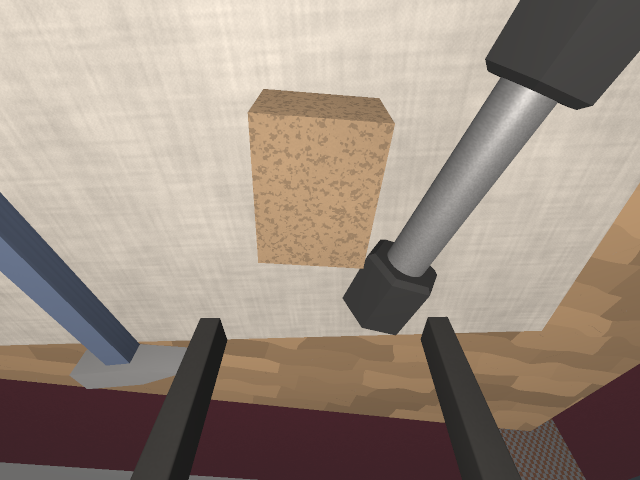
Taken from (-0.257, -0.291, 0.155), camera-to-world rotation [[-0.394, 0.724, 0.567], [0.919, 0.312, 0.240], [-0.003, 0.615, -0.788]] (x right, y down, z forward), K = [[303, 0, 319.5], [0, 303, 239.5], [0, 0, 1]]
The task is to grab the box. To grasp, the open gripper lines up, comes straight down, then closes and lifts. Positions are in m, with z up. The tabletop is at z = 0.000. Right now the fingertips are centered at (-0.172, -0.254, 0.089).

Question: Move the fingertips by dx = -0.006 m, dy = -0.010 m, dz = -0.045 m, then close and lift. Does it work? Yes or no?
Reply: No
